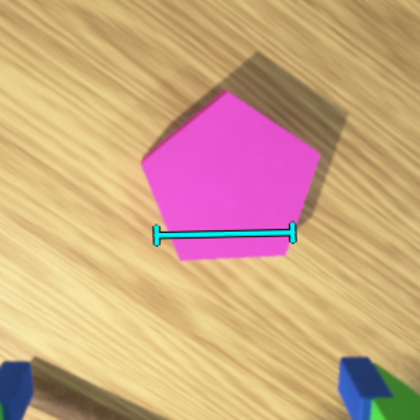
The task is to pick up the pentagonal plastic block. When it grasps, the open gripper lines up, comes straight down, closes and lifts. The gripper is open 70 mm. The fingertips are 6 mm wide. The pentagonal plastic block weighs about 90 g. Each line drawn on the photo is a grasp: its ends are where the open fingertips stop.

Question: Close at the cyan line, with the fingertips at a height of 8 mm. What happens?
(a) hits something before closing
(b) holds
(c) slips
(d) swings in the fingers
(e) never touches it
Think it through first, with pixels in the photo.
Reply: Open fingertips: (156, 235) and (292, 232)
Way in: clear.
The fingers overlap it by 13 mm from their tips.
Width at the pads: 60 mm
Once gripped, the pads press on it about 20° from head-on.
Weight: about 90 g
Center of mass: (228, 182), 27 mm horizontally from the middle of where it's gripped
The pads can hold that.
Answer: b
